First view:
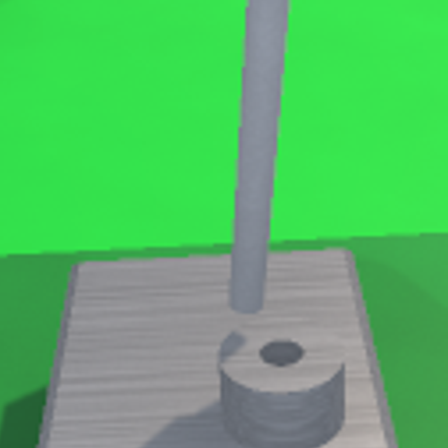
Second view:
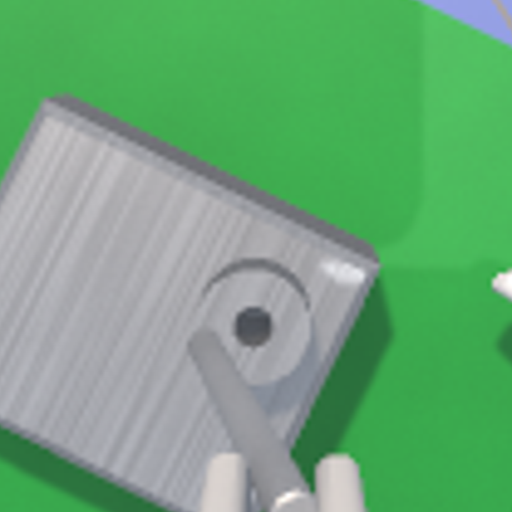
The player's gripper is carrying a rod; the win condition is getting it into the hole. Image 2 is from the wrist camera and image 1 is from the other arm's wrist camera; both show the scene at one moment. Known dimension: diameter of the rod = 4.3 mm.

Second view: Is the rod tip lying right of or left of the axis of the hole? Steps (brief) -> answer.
Tip at (204, 343), hole at (253, 327)
Gap along the axis ≈ 3.9 mm
Pushed straight in, it lands at (206, 337)
Its miss has a component of 47.1 px left
Scale that way ≈ 7.59 px/mm
Offset = 47.1 / 7.59 = 6.2 mm
Answer: left
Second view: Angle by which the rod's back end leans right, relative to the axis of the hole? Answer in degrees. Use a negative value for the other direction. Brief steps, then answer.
Tip at (204, 343)
50 mm back along its center line: (269, 467)
If it were straight, that would be at (167, 470)
The difference has a component of 100.7 px right
At about 11.06 px/mm, that's 100.7 / 11.06 = 9.1 mm
Its back end leans asin(9.1 / 50) = 10° that way, so its tip points left
Answer: 10
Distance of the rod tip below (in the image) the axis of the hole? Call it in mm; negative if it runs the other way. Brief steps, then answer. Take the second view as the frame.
Tip at (204, 343), hole at (253, 327)
Gap along the axis ≈ 3.9 mm
Pushed straight in, it lands at (206, 337)
Its miss has a component of 9.9 px down in the image
Scale that way ≈ 7.59 px/mm
Offset = 9.9 / 7.59 = 1.3 mm
Answer: 1.3
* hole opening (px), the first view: (281, 352)
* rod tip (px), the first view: (246, 304)
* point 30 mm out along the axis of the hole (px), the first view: (275, 127)
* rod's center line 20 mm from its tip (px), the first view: (255, 174)
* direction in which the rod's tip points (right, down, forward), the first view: [-0.05, 0.78, 0.62]
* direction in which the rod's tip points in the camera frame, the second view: [-0.17, 0.04, 0.98]
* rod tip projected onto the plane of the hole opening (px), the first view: (247, 330)
